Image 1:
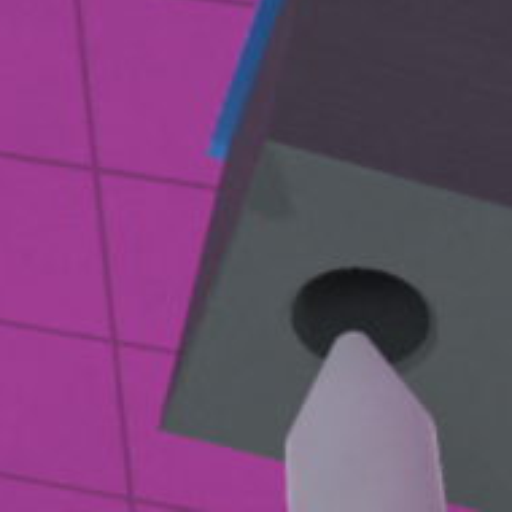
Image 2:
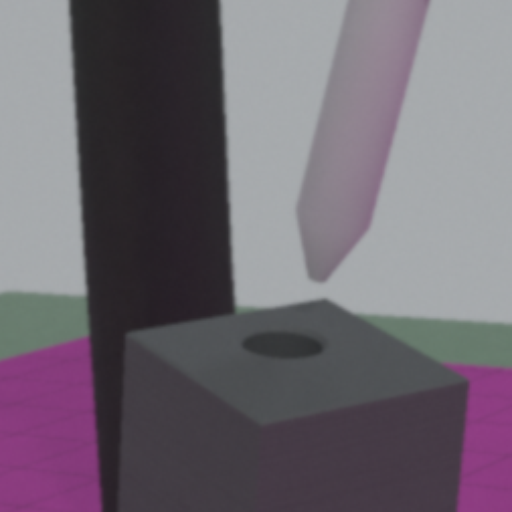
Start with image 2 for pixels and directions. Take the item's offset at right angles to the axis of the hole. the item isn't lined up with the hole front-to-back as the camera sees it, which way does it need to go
forward, toward the camera
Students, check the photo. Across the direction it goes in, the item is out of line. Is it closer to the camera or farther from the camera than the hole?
Farther
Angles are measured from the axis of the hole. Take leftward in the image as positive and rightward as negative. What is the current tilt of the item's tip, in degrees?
9°
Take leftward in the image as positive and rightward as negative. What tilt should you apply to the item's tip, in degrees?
-9°
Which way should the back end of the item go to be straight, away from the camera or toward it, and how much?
Away from the camera, 5 degrees.
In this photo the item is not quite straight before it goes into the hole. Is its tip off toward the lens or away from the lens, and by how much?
Away from the lens, 5°
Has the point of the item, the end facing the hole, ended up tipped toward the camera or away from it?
Away from it
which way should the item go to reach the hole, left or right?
left
